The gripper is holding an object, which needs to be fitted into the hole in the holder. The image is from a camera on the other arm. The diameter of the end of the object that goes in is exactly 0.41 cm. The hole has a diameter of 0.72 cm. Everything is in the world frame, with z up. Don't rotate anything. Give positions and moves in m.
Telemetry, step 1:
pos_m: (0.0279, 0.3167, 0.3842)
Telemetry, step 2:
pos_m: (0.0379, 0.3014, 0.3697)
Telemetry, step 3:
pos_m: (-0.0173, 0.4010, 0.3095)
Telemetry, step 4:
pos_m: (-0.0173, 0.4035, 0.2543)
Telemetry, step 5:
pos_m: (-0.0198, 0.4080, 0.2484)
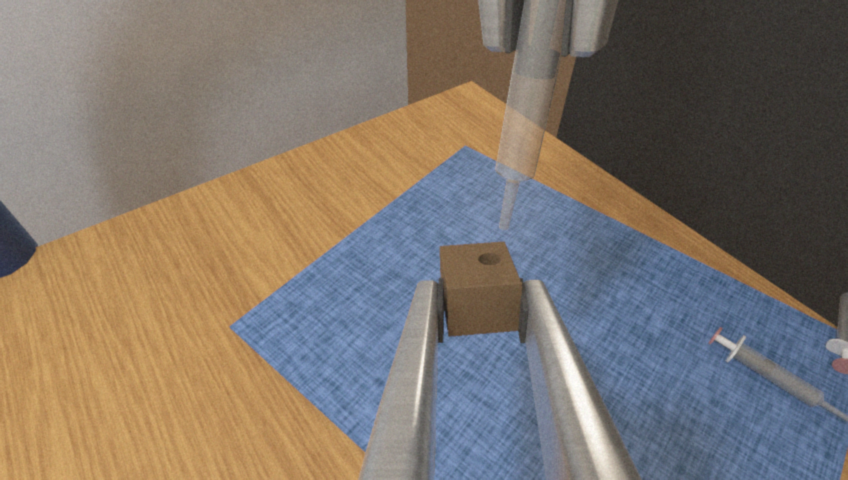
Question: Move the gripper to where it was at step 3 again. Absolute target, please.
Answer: (-0.0173, 0.4010, 0.3095)
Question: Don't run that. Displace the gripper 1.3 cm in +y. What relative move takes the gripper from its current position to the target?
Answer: (0.0000, 0.0130, 0.0000)
